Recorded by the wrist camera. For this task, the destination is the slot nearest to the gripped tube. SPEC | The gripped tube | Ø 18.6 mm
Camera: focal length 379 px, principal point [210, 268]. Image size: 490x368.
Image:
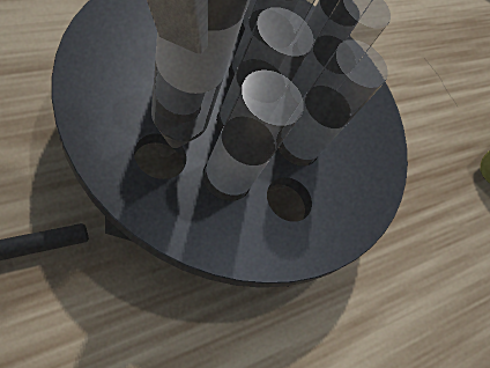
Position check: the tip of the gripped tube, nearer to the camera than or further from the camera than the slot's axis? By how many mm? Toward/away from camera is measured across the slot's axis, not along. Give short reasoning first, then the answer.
Tip at [174, 142], slot at [160, 155]
Gap along the axis ≈ 6.1 mm
Pushed straight in, it lands at [172, 152]
Its miss has a component of 6.8 px further from the camera
Scale that way ≈ 2.25 px/mm
Offset = 6.8 / 2.25 = 3.0 mm
Answer: further, 3.0 mm
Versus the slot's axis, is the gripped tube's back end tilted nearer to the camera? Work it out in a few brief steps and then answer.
Tip at [174, 142]
30 mm back along its center line: [186, 86]
If it were straight, that would be at [192, 80]
The difference has a component of 7.8 px nearer to the camera
At about 2.7 px/mm, that's 7.8 / 2.7 = 2.9 mm
Its back end leans asin(2.9 / 30) = 6° that way, so its tip points further from the camera
Answer: yes
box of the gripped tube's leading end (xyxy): [168, 136, 181, 148]
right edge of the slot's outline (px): [185, 163]
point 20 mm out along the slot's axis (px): [169, 120]
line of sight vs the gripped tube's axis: 31°
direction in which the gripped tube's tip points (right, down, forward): [-0.20, 0.22, 0.96]
